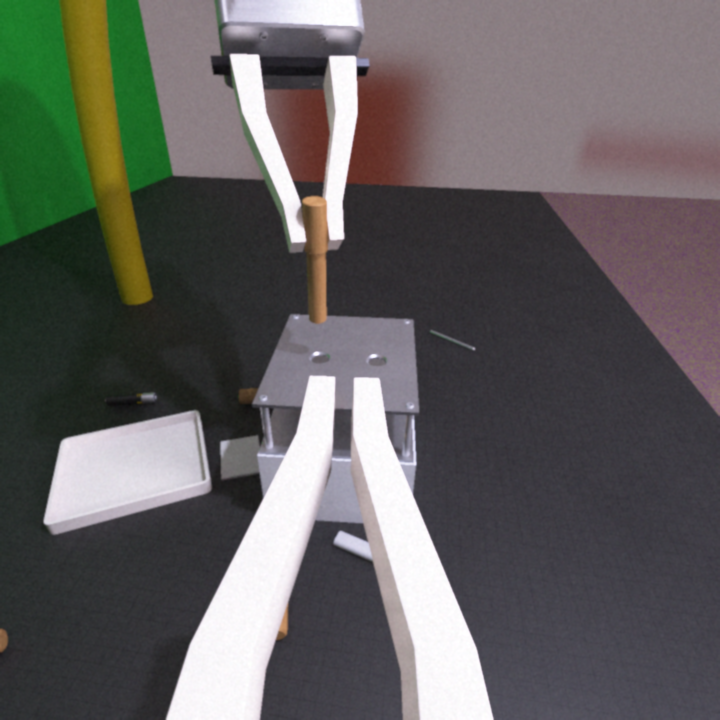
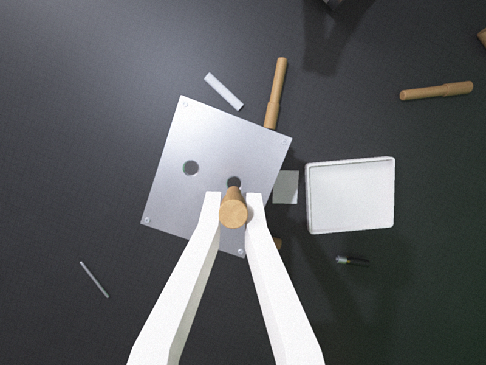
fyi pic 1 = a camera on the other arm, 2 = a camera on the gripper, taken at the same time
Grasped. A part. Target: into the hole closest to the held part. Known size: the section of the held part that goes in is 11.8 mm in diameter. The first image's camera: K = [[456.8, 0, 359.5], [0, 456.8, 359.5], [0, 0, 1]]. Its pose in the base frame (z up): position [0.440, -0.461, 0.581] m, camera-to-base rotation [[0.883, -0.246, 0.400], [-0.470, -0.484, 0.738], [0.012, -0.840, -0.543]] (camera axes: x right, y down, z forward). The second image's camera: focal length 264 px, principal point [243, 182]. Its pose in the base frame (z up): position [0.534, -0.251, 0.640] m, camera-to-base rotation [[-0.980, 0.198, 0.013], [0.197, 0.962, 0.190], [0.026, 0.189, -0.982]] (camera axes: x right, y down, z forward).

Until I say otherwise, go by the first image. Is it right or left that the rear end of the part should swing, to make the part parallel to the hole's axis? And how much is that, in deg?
1 degree left
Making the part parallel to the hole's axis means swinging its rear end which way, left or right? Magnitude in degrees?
1 degree left
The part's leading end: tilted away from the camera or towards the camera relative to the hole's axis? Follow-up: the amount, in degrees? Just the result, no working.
6 degrees away
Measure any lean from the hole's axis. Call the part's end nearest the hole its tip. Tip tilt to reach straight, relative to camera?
6° toward the camera.
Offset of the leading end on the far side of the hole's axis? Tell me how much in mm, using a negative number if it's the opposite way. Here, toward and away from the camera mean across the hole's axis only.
1.8
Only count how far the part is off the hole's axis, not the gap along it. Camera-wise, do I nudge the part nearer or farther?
nearer
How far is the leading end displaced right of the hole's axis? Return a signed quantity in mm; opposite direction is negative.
-0.4
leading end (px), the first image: [317, 319]
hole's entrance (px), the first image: [319, 357]
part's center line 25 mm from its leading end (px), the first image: [316, 287]
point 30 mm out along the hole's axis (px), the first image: [318, 320]
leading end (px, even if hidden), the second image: [233, 193]
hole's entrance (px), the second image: [234, 183]
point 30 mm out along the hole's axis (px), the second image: [233, 191]
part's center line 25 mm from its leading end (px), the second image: [233, 197]
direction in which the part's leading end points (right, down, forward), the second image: [-0.03, -0.08, 1.00]
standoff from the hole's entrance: 29.4 mm
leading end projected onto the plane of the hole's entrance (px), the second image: [234, 185]
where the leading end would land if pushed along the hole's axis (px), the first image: [319, 356]
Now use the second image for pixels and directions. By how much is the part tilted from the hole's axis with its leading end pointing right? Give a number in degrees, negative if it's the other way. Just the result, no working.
0
